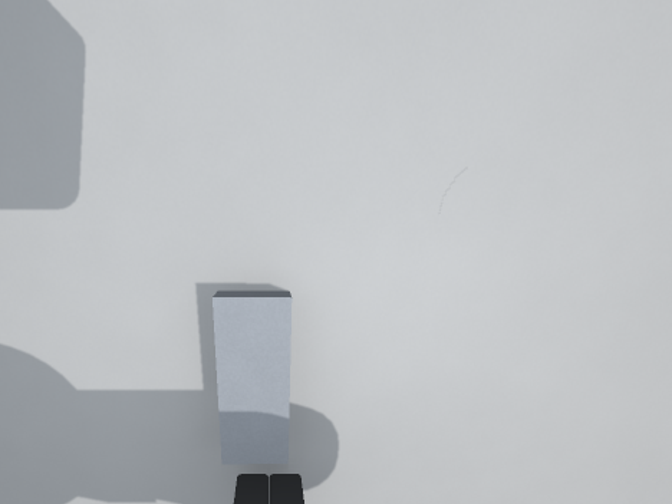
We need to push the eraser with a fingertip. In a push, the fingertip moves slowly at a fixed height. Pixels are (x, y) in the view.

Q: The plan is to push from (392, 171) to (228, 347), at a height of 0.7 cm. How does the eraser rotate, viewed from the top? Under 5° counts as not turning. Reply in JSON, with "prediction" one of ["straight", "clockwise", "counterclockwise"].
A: {"prediction": "counterclockwise"}
